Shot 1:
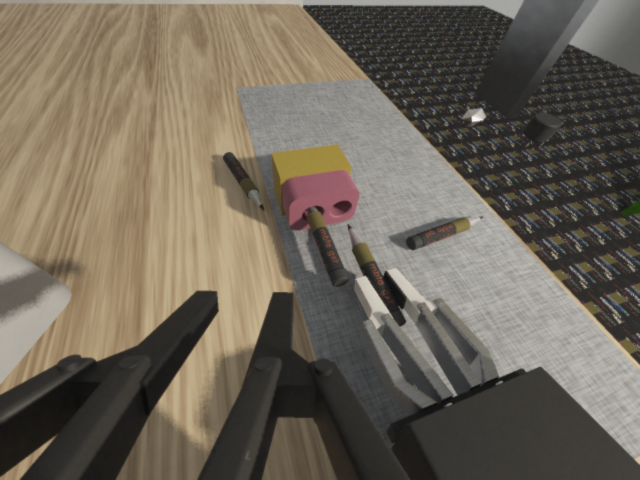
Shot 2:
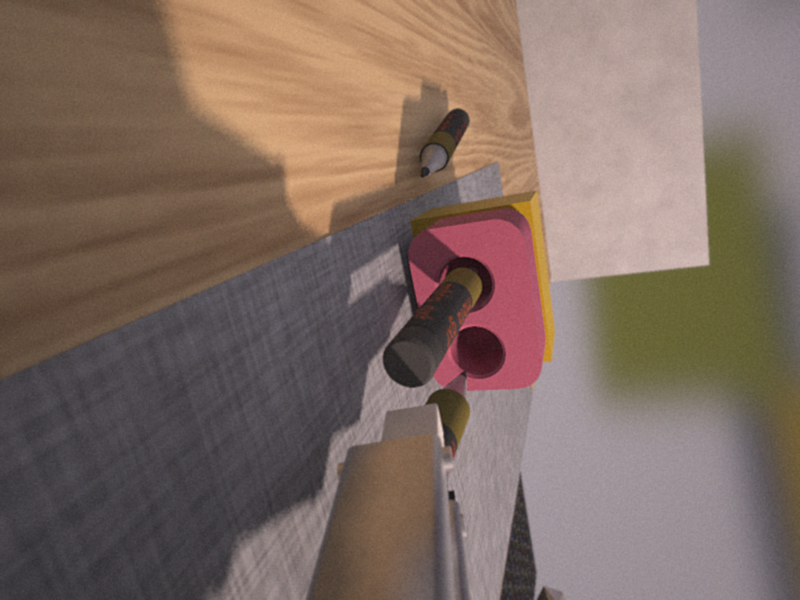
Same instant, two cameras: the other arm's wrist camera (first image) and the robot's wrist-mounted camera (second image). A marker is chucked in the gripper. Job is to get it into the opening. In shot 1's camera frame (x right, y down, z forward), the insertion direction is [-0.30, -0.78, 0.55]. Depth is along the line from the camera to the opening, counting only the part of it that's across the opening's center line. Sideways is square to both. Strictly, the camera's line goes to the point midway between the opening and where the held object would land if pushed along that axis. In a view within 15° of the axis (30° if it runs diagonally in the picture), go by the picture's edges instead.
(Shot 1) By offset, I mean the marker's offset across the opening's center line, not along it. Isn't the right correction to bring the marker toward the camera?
Yes
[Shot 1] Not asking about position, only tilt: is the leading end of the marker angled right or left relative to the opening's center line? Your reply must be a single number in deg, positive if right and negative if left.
0
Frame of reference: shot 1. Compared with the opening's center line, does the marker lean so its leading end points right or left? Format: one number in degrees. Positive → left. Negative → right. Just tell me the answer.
0
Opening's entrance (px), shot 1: (340, 209)
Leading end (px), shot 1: (347, 224)
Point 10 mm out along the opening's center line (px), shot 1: (344, 216)
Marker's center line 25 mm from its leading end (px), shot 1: (357, 243)
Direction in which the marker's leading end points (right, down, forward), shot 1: [-0.30, -0.78, 0.55]
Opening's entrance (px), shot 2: (475, 352)
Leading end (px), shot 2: (464, 372)
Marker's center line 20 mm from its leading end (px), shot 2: (454, 395)
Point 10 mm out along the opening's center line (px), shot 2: (471, 361)
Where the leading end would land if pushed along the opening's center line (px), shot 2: (473, 352)
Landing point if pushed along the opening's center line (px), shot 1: (340, 209)
